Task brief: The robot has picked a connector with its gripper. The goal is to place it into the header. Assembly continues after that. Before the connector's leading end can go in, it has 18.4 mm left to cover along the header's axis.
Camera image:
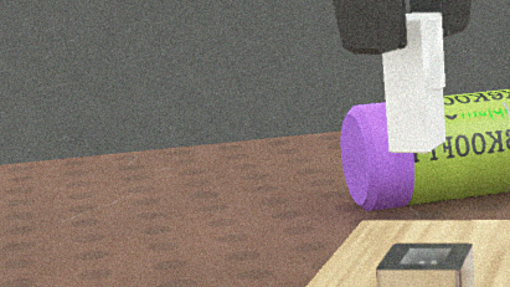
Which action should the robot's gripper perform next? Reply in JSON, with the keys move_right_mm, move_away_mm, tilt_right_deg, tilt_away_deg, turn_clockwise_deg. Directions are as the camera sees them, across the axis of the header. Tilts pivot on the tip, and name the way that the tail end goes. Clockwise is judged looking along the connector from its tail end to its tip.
{"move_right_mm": 0.3, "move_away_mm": 1.6, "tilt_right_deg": 1, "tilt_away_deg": 0, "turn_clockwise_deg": -9}

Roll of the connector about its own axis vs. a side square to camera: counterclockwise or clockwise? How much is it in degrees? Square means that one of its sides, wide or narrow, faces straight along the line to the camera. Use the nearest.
clockwise, 20°
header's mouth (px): (425, 256)
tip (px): (418, 147)
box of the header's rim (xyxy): [399, 248, 450, 264]
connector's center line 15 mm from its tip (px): (411, 51)
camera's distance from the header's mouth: 20.6 cm
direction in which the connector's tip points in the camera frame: [0.05, 0.94, 0.33]
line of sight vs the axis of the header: 74°
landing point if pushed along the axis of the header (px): (423, 259)
